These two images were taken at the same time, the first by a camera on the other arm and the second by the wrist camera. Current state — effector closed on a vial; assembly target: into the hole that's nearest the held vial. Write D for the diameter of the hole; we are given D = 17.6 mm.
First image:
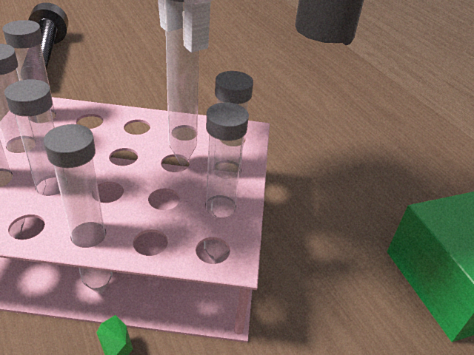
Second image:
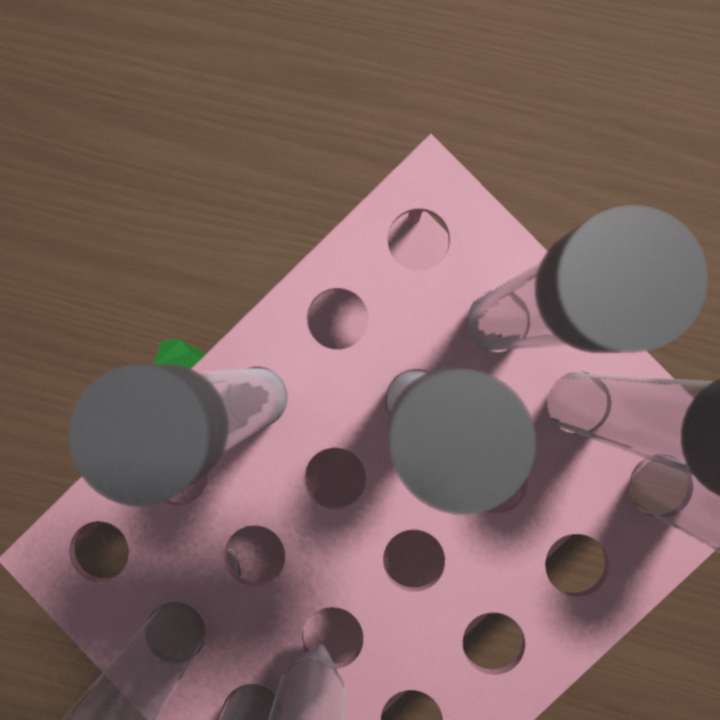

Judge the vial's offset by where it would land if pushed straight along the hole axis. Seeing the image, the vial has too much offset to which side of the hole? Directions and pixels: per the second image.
The left

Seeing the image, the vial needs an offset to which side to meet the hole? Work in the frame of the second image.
The right

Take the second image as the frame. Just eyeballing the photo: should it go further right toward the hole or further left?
It should go further right.

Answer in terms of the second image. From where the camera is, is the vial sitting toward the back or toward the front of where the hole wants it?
back

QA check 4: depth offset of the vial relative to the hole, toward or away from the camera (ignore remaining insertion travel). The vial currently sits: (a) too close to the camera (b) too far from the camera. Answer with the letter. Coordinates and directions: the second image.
b
